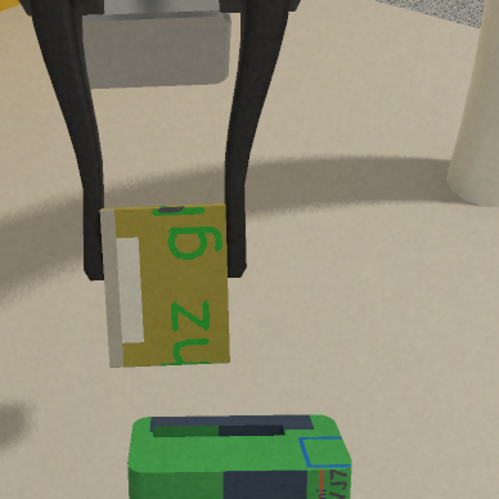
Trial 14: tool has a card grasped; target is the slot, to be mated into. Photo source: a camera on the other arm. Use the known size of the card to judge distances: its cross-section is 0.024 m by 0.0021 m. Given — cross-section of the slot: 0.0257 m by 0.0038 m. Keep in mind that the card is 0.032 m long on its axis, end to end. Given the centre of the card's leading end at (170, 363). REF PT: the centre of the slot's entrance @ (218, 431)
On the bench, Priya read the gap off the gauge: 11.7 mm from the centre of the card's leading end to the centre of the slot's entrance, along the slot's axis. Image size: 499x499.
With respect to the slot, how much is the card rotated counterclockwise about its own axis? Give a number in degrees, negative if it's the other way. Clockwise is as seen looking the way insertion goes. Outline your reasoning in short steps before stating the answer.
Across its leading end, its midline runs from (110, 366) to (229, 361)
Matched to the slot, that would run from (110, 365) to (229, 361)
So it's rolled about 1° counterclockwise
Answer: 1
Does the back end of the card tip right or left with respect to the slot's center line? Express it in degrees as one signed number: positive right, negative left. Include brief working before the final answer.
Leading end at (170, 363)
30 mm back along its center line: (163, 216)
If it were straight, that would be at (166, 218)
The difference has a component of 3.8 px left
At about 5.22 px/mm, that's 3.8 / 5.22 = 0.7 mm
Its back end leans asin(0.7 / 30) = 1° that way, so its leading end points right
Answer: -1
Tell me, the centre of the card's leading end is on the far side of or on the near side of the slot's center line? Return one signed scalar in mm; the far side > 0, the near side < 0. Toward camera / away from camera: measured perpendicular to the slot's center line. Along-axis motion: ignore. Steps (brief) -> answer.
Leading end at (170, 363), slot at (218, 431)
Gap along the axis ≈ 11.7 mm
Pushed straight in, it lands at (171, 416)
Its miss has a component of 15.2 px to the far side
Scale that way ≈ 2.66 px/mm
Offset = 15.2 / 2.66 = 5.7 mm
Answer: 5.7
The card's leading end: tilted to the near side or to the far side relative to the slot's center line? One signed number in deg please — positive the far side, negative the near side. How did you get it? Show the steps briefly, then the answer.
Leading end at (170, 363)
30 mm back along its center line: (163, 216)
If it were straight, that would be at (166, 218)
The difference has a component of 2.1 px to the far side
At about 1.17 px/mm, that's 2.1 / 1.17 = 1.8 mm
Its back end leans asin(1.8 / 30) = 3° that way, so its leading end points to the near side
Answer: -3
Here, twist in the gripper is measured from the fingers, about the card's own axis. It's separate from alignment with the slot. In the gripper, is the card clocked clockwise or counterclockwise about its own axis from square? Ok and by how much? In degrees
0°
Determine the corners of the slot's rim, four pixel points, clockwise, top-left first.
(153, 426), (282, 424), (285, 435), (152, 437)
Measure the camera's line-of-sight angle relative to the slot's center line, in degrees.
59
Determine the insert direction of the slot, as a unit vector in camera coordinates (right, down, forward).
[0.02, 0.97, 0.23]
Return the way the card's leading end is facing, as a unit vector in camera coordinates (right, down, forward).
[0.04, 0.98, 0.17]
